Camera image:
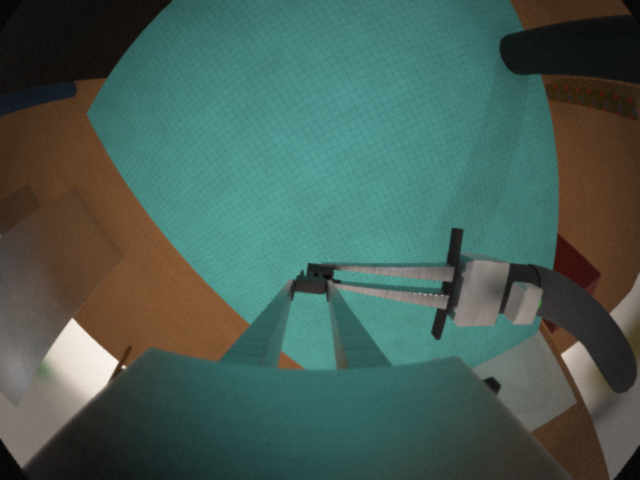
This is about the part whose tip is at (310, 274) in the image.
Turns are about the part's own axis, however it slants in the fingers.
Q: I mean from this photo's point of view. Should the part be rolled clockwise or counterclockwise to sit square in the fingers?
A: counterclockwise
